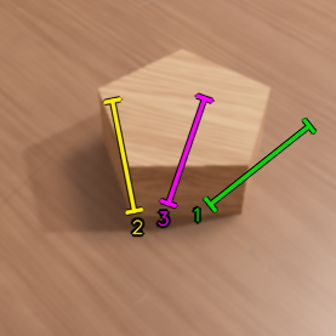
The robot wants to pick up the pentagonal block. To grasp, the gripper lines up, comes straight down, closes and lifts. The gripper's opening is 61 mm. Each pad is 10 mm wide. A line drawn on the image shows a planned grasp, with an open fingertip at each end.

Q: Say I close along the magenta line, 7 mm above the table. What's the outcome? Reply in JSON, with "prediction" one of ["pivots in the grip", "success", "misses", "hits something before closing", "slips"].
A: {"prediction": "hits something before closing"}
